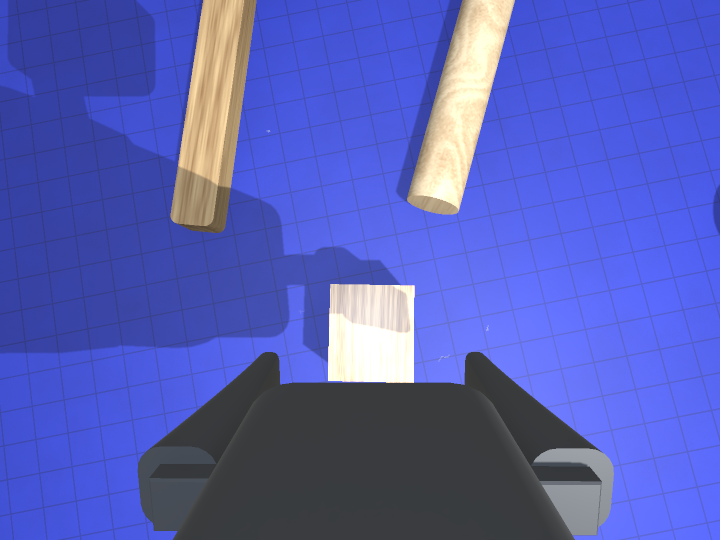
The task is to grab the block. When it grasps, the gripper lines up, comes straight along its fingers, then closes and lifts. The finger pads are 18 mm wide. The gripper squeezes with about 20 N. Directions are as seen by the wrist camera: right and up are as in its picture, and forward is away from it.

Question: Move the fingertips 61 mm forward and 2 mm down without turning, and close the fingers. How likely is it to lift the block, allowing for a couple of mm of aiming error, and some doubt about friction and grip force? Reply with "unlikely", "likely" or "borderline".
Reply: borderline

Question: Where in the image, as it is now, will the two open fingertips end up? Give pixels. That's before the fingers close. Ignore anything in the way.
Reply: [301, 350] and [435, 349]

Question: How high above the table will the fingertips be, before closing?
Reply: 55 mm

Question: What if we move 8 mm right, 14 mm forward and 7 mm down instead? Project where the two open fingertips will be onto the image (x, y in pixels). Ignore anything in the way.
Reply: [305, 384] and [475, 384]

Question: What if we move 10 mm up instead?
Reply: [279, 346] and [464, 346]
